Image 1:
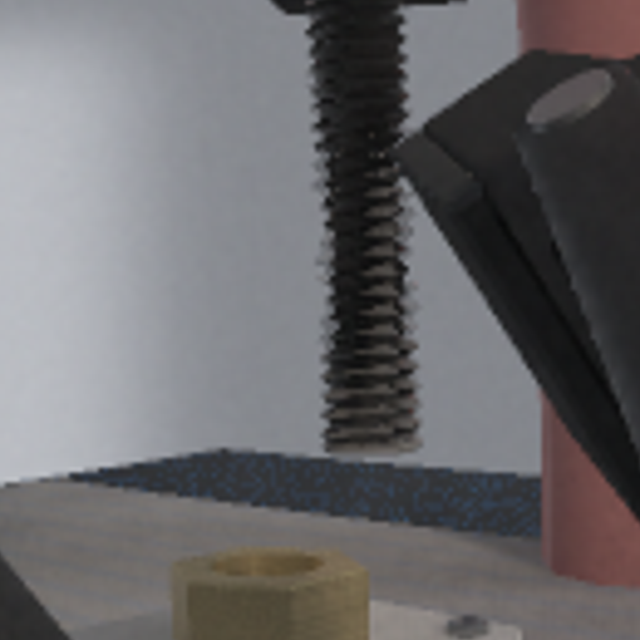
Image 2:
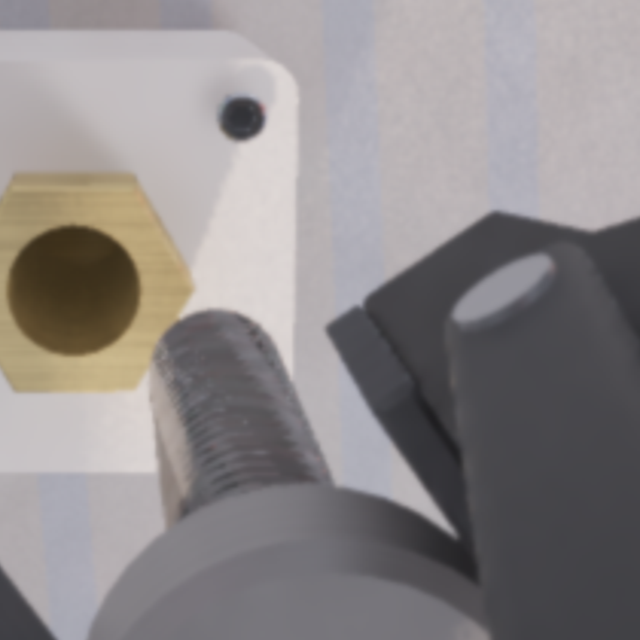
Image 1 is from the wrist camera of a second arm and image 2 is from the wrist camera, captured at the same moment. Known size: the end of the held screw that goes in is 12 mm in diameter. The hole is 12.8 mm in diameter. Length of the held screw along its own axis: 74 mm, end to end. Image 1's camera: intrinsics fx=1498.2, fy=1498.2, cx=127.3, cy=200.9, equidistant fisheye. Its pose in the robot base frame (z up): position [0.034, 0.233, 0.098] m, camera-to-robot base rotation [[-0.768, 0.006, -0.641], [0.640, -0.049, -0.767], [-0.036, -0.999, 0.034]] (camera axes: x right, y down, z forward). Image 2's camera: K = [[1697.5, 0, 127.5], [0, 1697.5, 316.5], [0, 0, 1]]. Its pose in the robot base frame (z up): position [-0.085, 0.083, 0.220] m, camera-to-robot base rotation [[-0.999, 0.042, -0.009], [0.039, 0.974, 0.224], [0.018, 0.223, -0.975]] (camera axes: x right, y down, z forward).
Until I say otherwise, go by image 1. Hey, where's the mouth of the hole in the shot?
(266, 564)
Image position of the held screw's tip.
(372, 449)
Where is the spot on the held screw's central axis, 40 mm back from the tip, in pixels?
(359, 98)
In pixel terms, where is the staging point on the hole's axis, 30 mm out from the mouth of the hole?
(258, 296)
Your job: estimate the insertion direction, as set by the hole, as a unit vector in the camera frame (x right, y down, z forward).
[0.04, 1.00, -0.03]
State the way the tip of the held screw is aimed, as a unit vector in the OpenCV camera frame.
[0.04, 1.00, -0.03]
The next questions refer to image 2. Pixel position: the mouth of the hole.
(73, 291)
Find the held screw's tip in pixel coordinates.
(214, 370)
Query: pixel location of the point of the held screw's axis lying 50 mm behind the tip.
(270, 583)
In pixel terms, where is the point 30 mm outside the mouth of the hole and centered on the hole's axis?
(68, 372)
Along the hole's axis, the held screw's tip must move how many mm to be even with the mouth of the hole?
11.9 mm
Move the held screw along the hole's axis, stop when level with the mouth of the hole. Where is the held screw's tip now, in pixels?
(205, 338)
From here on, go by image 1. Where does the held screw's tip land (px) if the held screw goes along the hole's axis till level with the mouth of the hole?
(374, 551)
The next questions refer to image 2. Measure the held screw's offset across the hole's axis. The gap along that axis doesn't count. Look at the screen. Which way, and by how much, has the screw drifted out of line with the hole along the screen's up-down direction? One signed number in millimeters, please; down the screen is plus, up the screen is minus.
+4.7 mm
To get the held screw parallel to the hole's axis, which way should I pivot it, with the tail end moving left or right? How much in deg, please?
0.0°
